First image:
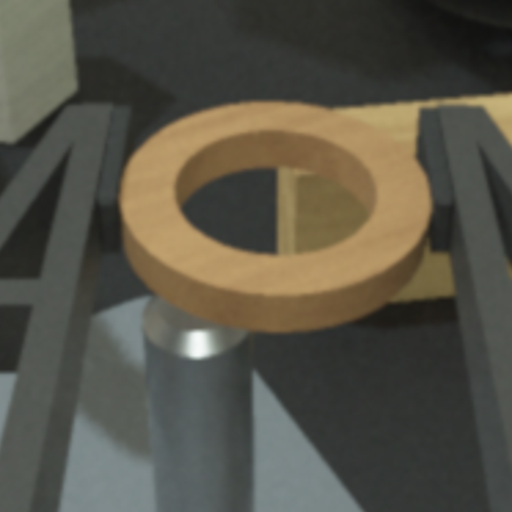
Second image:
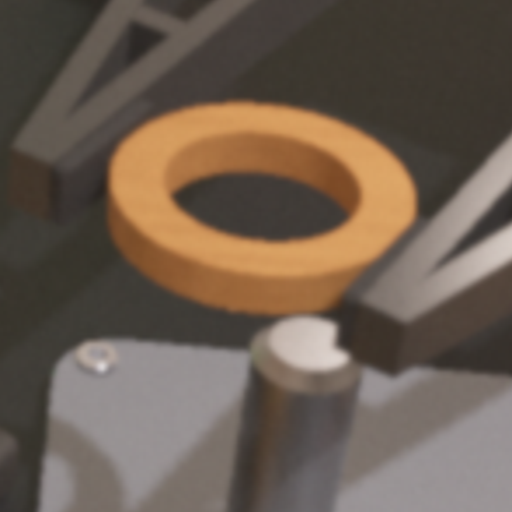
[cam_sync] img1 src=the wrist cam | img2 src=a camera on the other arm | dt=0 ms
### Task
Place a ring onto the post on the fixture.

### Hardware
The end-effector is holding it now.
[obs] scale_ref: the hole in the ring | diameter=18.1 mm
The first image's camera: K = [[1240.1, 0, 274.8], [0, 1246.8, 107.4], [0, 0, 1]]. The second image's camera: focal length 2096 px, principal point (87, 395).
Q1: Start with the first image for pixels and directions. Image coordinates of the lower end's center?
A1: (274, 226)

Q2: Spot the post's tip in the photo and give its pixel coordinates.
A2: (197, 304)

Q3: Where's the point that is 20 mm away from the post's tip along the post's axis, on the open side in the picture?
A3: (190, 131)

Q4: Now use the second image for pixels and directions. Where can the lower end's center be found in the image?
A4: (257, 225)

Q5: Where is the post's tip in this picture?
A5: (310, 343)

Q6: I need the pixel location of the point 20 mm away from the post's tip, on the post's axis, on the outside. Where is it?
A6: (343, 160)

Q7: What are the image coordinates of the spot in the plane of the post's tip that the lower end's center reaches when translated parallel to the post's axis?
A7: (244, 311)

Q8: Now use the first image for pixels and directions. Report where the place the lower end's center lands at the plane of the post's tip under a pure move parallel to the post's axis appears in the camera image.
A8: (273, 306)

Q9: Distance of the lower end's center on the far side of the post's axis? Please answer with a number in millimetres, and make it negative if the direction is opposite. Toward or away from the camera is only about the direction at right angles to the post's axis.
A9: -0.6

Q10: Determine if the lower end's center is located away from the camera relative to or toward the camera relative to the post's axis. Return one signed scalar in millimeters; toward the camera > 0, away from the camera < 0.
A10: 0.6

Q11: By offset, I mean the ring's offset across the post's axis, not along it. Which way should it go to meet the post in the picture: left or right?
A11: Left

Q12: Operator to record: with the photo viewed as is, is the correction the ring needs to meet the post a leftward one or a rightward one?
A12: Leftward
